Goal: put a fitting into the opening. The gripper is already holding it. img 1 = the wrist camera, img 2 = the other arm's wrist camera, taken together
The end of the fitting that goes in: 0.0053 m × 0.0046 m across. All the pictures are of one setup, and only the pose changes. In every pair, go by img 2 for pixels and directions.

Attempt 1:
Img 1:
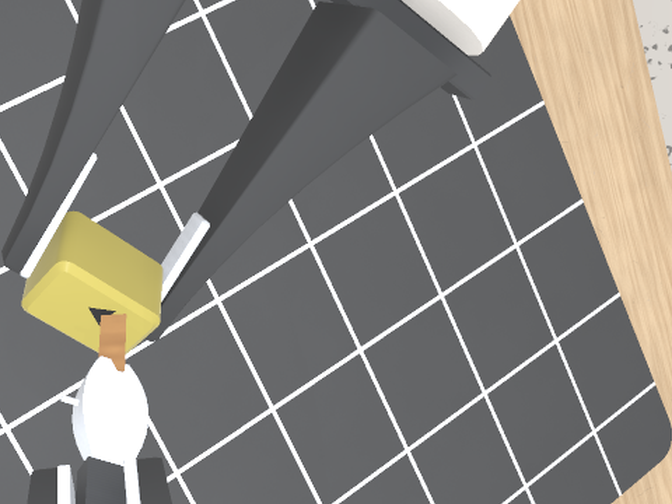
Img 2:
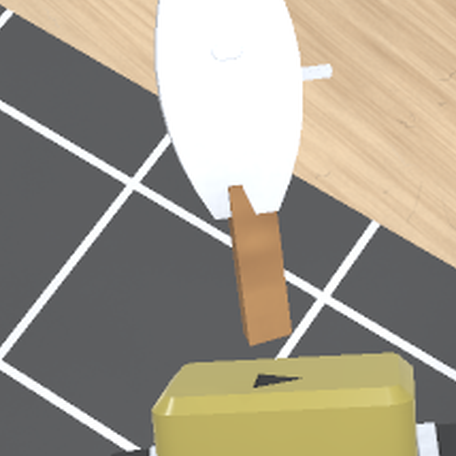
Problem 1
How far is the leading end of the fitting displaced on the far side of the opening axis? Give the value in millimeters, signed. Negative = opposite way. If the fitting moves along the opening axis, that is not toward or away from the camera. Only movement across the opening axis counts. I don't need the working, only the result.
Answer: -5.3

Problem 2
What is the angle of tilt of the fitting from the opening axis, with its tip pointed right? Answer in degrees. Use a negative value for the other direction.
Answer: 3

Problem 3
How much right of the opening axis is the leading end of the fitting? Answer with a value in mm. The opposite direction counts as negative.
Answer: -0.7

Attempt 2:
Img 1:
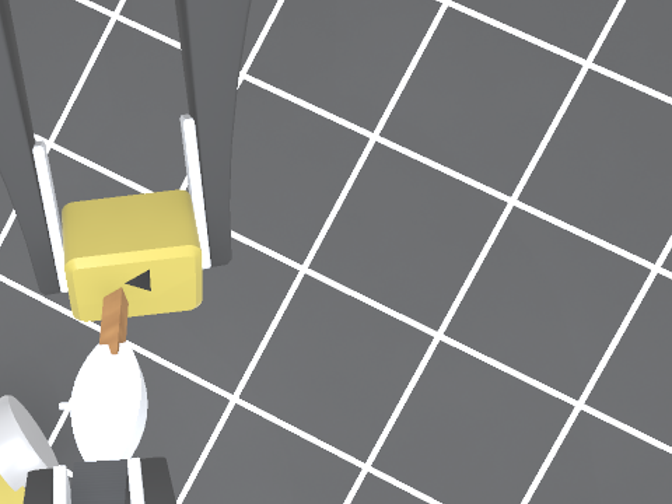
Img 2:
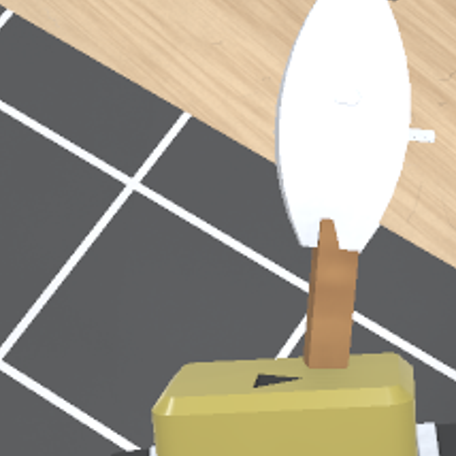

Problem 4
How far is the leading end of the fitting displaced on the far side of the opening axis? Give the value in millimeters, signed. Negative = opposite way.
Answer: 2.0

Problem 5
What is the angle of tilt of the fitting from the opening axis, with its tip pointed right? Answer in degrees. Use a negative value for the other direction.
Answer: -9

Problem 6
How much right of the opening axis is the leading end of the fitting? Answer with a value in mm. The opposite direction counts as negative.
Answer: 5.1

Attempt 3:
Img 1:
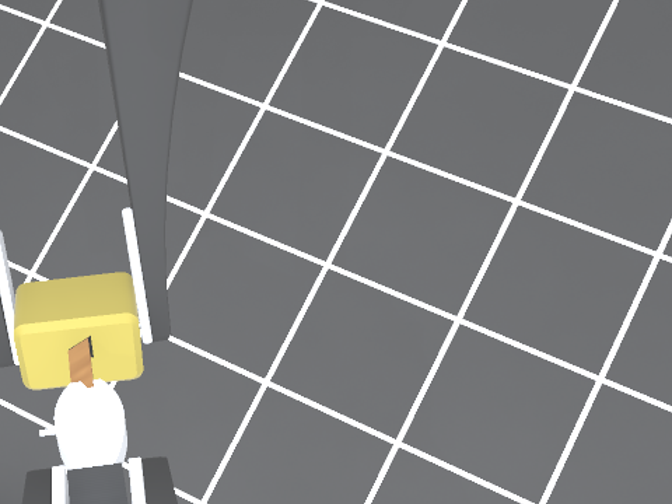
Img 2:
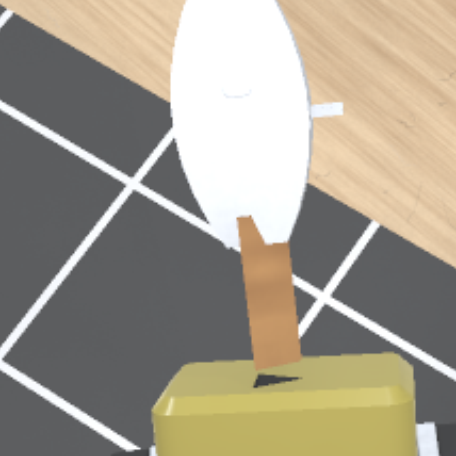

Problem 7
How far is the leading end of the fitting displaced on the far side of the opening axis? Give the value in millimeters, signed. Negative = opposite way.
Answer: -1.4

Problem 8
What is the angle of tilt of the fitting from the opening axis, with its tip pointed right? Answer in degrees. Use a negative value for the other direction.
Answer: 2

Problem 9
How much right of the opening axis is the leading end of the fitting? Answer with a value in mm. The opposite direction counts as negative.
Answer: 0.2

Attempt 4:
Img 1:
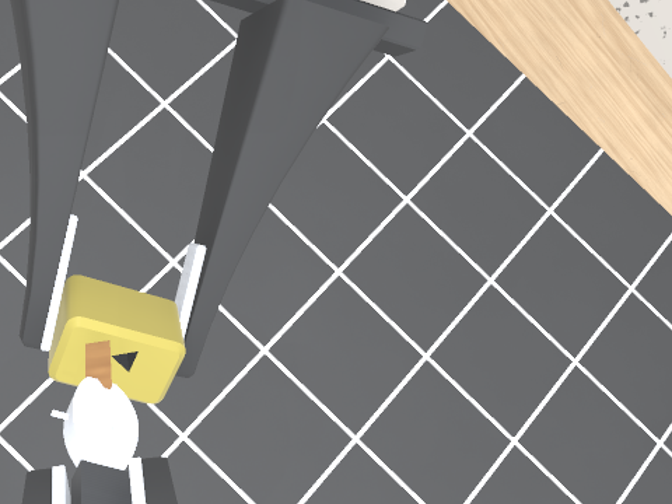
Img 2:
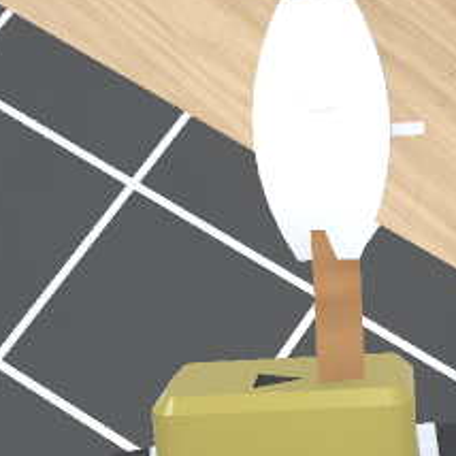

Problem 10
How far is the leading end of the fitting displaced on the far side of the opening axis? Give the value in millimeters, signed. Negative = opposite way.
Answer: -2.0

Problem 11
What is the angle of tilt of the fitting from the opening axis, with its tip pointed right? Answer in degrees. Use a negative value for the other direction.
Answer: -1

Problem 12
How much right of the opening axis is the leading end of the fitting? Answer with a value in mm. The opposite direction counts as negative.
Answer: 6.6

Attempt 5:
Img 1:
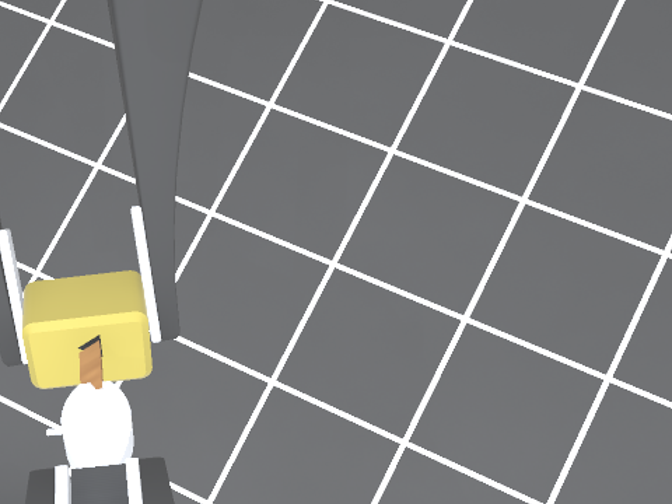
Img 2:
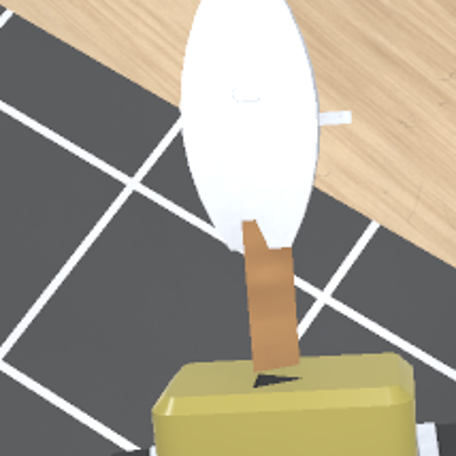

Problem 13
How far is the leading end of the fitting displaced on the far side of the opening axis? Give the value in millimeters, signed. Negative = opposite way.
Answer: 0.0

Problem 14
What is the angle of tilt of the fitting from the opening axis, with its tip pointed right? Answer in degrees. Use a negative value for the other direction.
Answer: 0

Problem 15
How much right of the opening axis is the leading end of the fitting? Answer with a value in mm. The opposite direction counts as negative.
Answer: 0.0

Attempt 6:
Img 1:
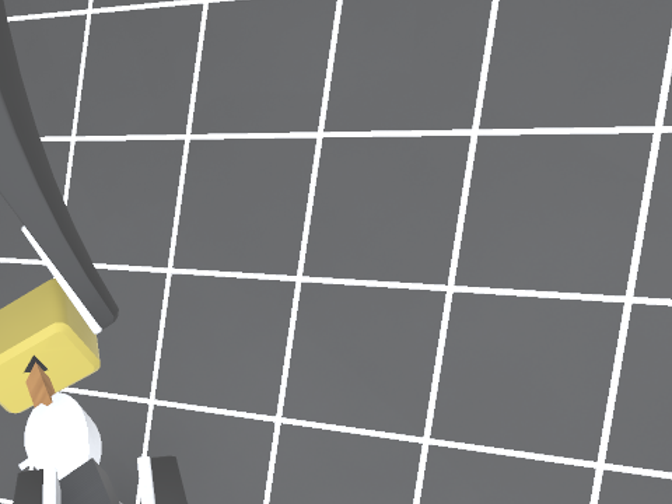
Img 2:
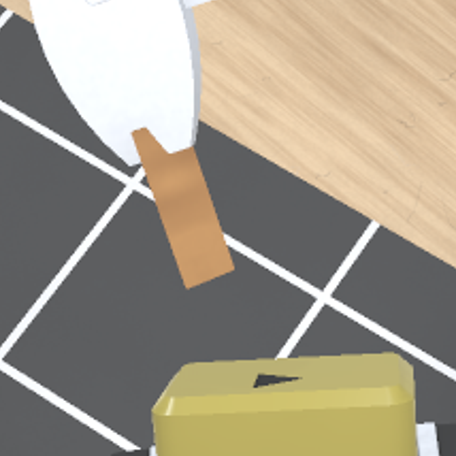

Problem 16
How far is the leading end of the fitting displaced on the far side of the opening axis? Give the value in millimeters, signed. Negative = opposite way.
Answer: -6.2

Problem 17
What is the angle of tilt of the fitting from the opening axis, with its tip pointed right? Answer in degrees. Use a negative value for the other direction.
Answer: 14

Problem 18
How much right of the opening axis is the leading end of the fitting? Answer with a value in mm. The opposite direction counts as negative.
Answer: -5.8
